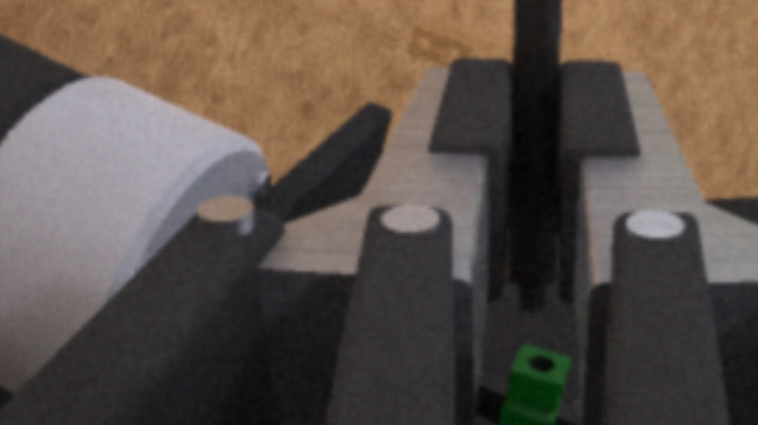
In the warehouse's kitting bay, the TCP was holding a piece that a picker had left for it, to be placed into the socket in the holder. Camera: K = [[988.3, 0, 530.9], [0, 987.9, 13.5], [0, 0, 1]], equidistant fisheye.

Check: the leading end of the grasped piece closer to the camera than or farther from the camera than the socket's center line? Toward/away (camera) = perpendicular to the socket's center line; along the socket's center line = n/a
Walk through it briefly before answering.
Leading end at (530, 305), socket at (541, 363)
Gap along the axis ≈ 10.2 mm
Pushed straight in, it lands at (517, 364)
Its miss has a component of 6.2 px closer to the camera
Scale that way ≈ 4.3 px/mm
Offset = 6.2 / 4.3 = 1.4 mm
Answer: Closer
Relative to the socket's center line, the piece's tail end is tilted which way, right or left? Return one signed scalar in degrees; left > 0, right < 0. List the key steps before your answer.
Leading end at (530, 305)
30 mm back along its center line: (535, 95)
If it were straight, that would be at (574, 101)
The difference has a component of 39.7 px left
At about 8.32 px/mm, that's 39.7 / 8.32 = 4.8 mm
Its tail end leans asin(4.8 / 30) = 9° that way, so its leading end points right
Answer: 9
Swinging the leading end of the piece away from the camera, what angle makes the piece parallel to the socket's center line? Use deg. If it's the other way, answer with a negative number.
1
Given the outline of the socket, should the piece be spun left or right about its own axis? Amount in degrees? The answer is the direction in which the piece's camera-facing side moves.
Unclear from this view: somewhere between 11° left and 28° right. I'd look again from closer, or from another side.
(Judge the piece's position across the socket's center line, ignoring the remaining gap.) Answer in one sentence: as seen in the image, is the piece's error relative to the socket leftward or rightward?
Its error is leftward.
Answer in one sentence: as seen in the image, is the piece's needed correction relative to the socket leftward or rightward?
Its needed correction is rightward.
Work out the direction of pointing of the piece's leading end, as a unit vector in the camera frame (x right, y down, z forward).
[-0.02, 0.96, 0.27]
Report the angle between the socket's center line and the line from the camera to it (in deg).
53
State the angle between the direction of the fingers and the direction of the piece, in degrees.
90
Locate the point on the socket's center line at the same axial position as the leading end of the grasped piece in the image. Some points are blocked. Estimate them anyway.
(555, 305)
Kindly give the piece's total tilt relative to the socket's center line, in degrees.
9
